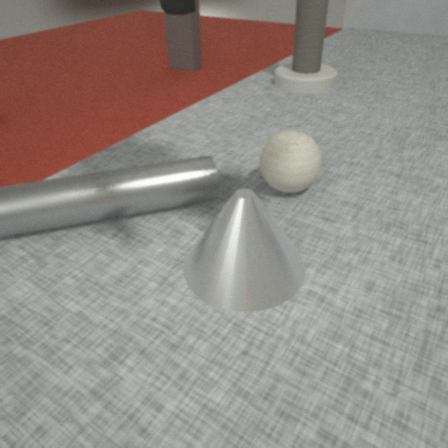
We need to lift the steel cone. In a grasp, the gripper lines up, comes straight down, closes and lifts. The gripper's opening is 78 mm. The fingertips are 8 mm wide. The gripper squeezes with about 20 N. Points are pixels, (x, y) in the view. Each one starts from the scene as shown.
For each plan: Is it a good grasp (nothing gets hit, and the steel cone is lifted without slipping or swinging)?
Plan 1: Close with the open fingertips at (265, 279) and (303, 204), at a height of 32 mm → No.
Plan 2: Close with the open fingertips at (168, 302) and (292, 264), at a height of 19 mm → No.
